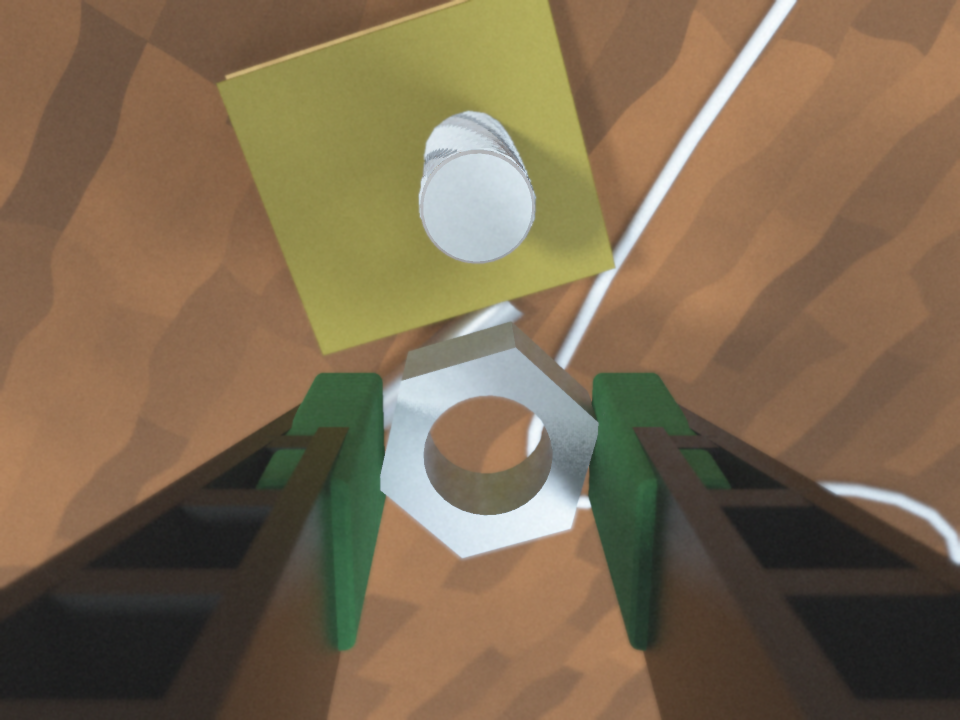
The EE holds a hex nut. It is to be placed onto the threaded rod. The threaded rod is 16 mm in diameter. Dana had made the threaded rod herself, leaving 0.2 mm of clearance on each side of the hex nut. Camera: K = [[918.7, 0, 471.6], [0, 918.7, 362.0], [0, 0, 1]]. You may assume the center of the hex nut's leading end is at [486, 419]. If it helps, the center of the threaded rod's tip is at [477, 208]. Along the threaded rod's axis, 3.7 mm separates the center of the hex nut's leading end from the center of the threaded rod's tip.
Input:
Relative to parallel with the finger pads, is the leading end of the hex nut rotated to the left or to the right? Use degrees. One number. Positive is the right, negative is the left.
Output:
0
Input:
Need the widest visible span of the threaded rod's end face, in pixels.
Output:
109
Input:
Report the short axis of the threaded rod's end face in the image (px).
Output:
107
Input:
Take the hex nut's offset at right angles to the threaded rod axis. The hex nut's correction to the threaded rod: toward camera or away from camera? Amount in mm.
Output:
Toward camera, 29.2 mm.
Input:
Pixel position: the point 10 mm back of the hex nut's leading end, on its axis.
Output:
[487, 446]
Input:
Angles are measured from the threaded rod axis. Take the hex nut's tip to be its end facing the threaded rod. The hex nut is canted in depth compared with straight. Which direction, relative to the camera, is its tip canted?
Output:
Away from the camera
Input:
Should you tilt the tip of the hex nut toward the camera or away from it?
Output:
toward
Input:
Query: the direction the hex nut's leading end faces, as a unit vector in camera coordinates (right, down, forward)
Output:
[0.00, -0.29, 0.96]
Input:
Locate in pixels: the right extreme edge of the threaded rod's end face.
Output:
[531, 202]
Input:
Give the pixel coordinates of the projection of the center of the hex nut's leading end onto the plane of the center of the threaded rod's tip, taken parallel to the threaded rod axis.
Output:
[485, 408]
